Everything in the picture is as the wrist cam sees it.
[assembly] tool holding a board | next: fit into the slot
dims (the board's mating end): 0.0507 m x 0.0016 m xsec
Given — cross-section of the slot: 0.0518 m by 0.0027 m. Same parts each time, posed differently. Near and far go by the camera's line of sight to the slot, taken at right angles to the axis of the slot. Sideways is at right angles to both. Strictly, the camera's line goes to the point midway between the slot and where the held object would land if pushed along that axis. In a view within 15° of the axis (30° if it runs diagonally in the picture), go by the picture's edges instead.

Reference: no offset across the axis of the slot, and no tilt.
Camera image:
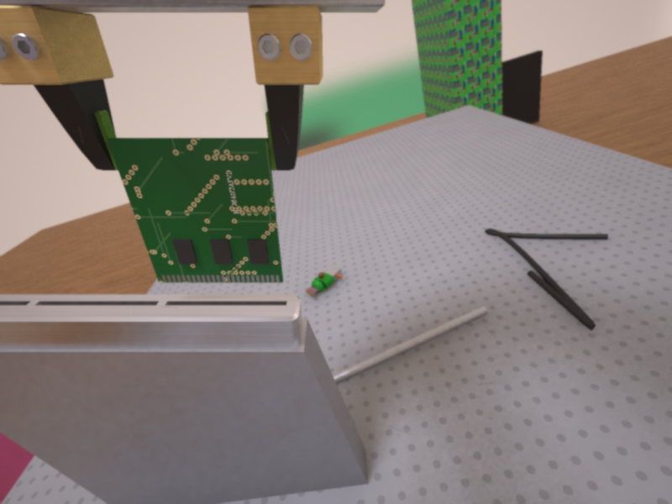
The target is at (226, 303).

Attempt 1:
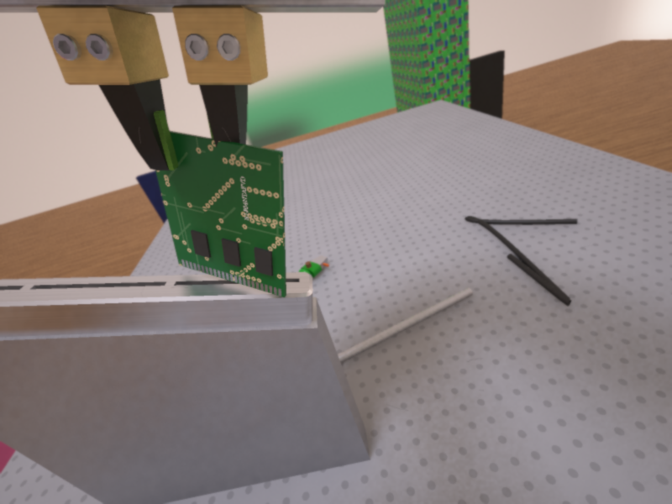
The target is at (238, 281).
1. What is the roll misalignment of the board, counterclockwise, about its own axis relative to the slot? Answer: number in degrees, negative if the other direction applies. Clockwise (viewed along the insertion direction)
-25

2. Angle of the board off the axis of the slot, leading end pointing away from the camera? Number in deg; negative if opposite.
+1

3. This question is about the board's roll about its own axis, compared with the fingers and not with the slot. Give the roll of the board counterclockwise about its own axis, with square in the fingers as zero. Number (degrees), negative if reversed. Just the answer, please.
-20
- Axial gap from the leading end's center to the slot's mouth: 2.7 mm

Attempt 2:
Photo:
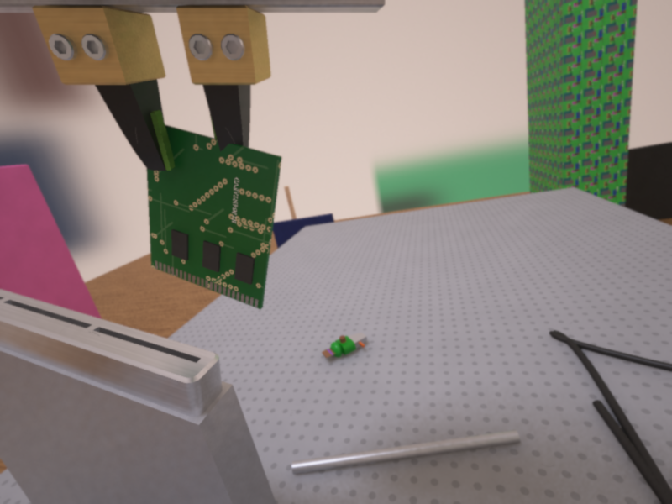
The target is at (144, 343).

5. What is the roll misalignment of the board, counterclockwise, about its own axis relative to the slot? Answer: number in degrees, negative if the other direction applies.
0

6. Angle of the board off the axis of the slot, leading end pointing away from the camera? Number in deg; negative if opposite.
+6

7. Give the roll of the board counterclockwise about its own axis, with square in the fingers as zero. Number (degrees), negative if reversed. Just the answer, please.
-19
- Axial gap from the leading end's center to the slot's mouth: 22.7 mm

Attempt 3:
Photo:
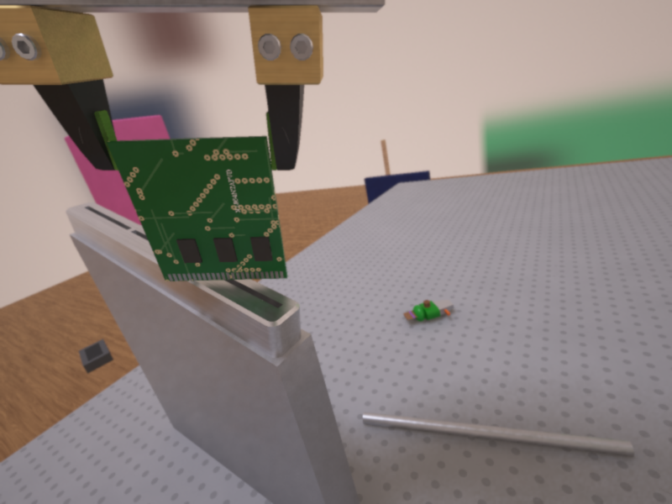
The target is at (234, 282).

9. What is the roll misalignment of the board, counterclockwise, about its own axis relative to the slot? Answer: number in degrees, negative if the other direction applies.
+34

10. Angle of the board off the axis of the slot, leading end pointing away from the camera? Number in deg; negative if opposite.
+2

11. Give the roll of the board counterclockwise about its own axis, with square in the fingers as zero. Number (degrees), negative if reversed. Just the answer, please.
0
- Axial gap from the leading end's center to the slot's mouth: 2.1 mm

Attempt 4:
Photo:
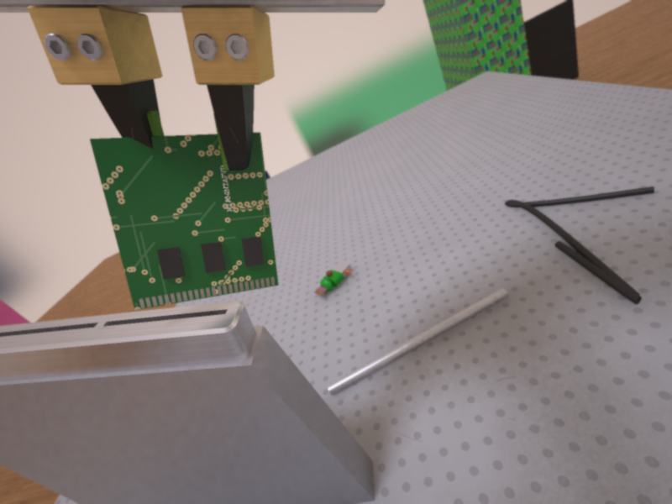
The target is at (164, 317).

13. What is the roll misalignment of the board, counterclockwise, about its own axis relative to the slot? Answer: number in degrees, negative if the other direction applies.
+22

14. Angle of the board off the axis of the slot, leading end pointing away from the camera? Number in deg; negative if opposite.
-9

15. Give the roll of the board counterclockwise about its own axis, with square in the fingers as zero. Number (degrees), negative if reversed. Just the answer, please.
+18
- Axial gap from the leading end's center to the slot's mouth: 6.7 mm

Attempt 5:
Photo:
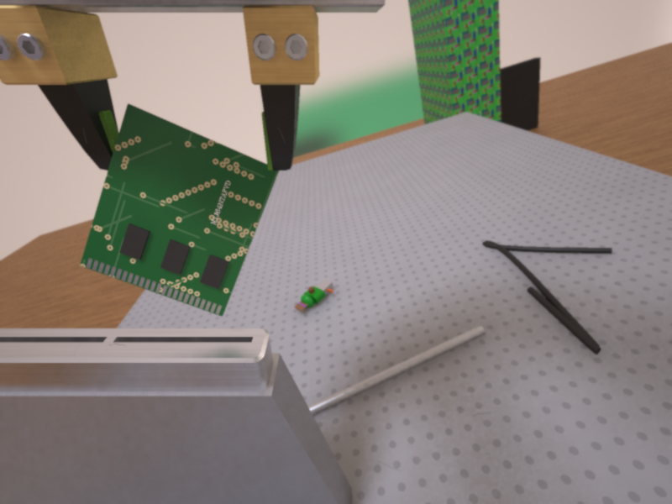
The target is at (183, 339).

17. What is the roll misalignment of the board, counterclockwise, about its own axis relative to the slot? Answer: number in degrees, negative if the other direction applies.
0

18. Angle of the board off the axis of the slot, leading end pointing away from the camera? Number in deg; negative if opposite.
-3

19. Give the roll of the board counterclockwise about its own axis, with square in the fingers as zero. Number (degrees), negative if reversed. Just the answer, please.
+4
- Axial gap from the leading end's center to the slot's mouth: 19.3 mm
